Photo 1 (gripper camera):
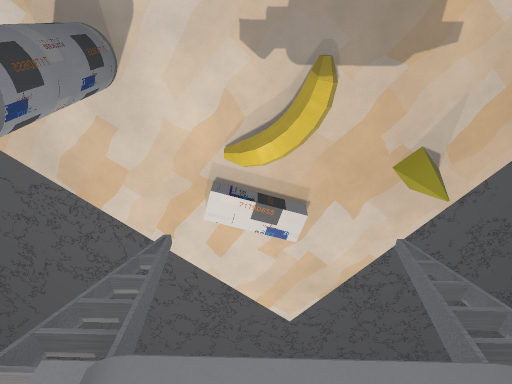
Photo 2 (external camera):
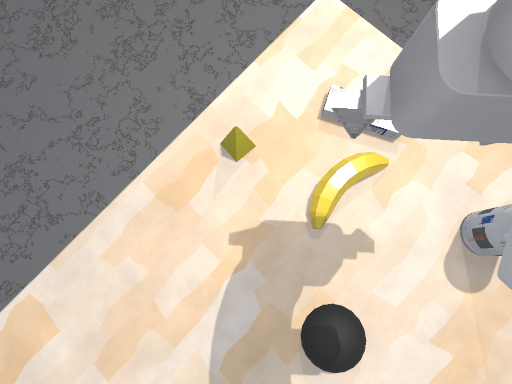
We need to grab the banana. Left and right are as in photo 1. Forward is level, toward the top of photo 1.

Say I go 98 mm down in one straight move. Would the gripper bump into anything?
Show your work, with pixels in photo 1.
Path of the gripper's tip: [283, 240] to [274, 148]
Height above the table: 175 mm to 76 mm
Nothing is in the way.
Answer: No.
